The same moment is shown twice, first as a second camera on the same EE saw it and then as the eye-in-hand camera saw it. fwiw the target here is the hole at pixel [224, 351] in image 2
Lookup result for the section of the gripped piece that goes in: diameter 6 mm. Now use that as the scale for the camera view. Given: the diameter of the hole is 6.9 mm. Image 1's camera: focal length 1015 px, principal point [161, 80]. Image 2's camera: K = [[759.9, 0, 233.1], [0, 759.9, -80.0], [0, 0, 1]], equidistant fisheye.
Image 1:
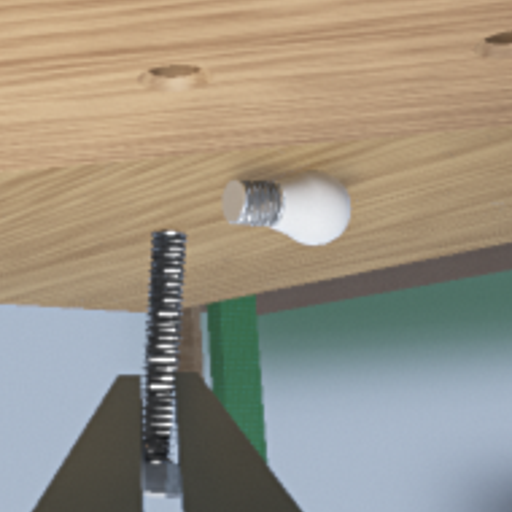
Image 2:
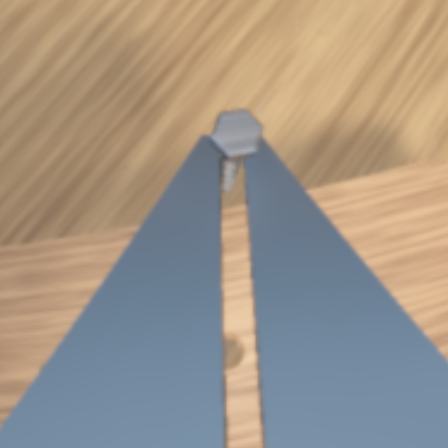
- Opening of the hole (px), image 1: [175, 78]
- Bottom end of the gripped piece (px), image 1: [169, 233]
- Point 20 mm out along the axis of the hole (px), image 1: [183, 233]
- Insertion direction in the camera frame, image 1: [-0.04, -0.94, 0.34]
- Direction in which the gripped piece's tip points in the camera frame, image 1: [0.07, -0.94, 0.34]
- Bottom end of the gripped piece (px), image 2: [220, 182]
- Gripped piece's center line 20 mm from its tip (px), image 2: [228, 159]
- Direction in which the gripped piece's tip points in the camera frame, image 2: [-0.10, 0.57, 0.82]
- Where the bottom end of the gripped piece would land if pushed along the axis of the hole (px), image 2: [221, 193]
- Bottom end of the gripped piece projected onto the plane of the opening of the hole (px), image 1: [166, 163]
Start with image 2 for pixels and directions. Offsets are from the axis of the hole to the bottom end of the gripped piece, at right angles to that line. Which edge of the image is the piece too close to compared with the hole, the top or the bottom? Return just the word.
top
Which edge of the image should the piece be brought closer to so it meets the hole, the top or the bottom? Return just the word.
bottom
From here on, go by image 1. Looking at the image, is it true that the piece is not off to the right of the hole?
Yes
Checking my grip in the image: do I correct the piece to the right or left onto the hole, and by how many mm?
Right, 1.9 mm
